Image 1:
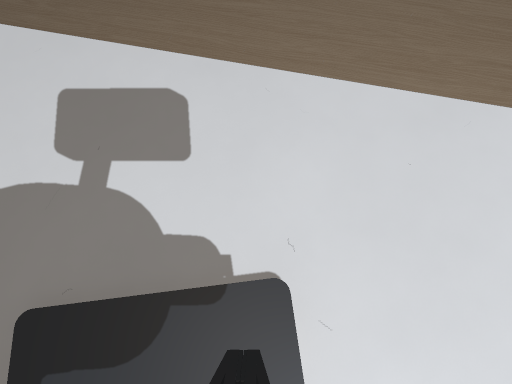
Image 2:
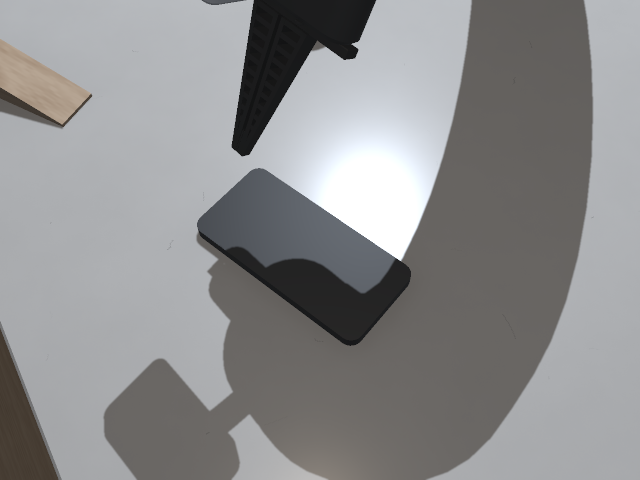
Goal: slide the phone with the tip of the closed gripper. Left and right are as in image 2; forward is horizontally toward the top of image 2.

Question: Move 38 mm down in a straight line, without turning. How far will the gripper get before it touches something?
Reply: All the way
